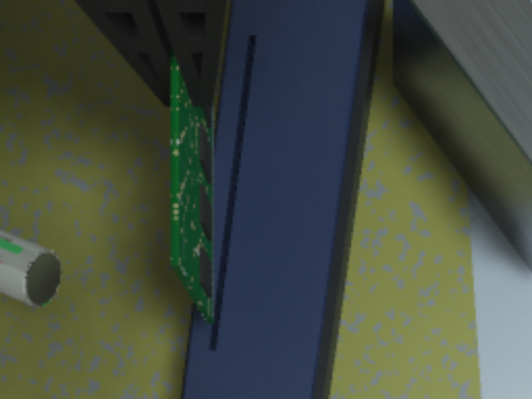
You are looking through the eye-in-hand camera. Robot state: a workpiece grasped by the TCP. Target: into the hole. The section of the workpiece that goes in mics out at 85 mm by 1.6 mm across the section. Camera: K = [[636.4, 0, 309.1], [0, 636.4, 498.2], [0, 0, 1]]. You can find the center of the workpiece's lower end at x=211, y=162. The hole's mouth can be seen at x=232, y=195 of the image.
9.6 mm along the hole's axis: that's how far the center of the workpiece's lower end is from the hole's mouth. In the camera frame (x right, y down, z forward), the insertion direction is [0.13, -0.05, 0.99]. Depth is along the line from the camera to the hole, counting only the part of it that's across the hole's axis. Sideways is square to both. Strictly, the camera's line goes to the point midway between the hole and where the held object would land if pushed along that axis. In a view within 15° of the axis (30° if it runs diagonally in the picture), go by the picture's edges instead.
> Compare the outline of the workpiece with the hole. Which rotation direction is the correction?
Clockwise
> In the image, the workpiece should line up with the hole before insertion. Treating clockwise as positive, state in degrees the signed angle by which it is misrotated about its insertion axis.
-8°
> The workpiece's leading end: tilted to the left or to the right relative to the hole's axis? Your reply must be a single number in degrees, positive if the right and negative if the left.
-7
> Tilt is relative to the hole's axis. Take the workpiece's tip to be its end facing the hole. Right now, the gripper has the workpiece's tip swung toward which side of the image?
Left
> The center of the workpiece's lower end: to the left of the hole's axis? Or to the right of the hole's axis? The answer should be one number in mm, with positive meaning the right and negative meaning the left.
-0.2
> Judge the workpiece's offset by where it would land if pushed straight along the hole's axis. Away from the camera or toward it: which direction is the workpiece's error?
Away from the camera.
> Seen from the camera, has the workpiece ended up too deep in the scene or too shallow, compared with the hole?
Too deep
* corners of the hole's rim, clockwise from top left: x=248, y=41, x=255, y=41, x=216, y=345, x=209, y=344
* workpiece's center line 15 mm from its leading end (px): x=200, y=129
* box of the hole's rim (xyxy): [209, 41, 255, 345]
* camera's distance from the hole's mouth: 19.6 cm
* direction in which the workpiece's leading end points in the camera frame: [0.01, 0.00, 1.00]
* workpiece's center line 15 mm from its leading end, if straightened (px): x=193, y=132
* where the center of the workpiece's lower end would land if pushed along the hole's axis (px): x=221, y=178
